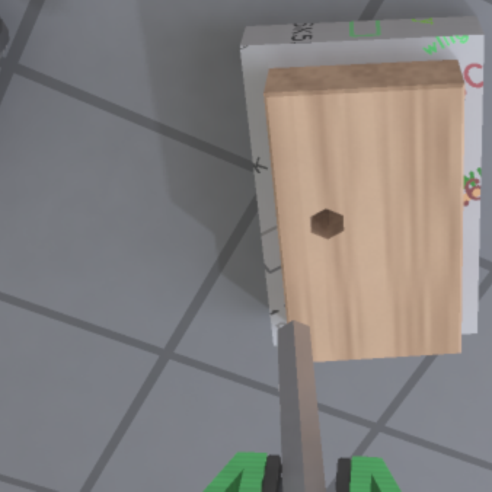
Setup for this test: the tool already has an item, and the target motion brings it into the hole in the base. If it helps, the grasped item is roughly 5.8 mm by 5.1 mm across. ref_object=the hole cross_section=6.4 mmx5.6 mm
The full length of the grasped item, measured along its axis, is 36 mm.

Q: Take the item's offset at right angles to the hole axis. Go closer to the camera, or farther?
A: Closer.
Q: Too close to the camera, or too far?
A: Too far.
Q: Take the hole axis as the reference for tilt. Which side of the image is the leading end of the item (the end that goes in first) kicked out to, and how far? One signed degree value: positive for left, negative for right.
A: 7°
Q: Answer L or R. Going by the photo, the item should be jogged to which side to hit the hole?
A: R
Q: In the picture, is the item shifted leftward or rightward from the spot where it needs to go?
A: It's shifted leftward.
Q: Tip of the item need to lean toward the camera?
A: Yes
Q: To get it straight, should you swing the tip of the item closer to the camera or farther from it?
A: closer
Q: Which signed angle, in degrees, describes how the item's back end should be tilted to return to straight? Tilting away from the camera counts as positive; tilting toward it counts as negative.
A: +9°
